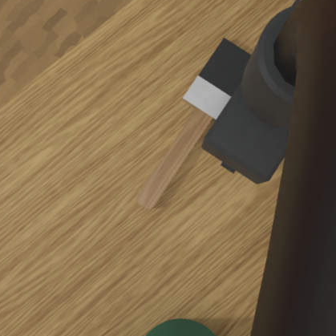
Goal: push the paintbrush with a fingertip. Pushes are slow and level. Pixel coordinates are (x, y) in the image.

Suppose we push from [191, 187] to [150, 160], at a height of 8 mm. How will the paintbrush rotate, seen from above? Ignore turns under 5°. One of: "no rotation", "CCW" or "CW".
CW
